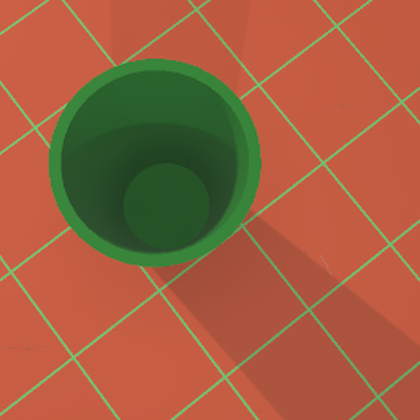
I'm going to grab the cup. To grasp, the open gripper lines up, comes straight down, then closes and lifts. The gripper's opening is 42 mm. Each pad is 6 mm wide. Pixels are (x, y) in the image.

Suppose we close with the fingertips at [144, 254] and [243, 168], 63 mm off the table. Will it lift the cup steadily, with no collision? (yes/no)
no
